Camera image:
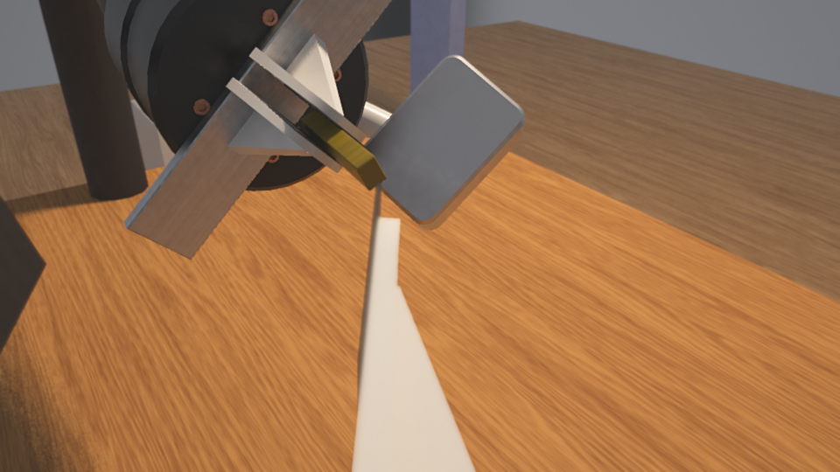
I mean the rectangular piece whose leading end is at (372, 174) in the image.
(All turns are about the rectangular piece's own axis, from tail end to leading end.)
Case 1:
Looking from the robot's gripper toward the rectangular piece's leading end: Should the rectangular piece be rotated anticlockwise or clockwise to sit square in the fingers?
Clockwise
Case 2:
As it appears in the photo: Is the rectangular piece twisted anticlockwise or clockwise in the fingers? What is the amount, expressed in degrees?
Clockwise, 18 degrees
